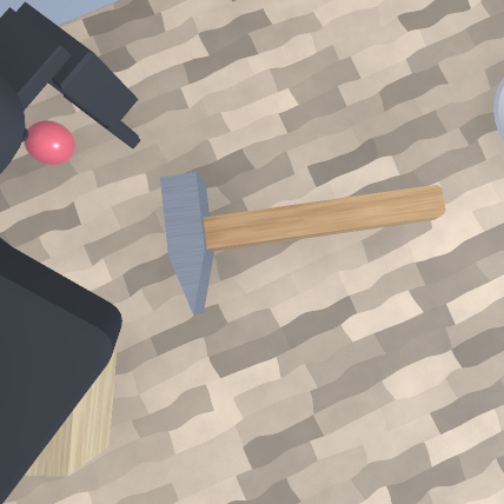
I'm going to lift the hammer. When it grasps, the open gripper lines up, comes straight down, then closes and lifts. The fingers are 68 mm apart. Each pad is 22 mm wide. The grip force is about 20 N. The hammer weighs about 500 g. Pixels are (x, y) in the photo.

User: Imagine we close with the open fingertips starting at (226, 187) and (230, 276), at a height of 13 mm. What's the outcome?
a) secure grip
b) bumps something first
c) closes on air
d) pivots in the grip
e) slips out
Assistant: a
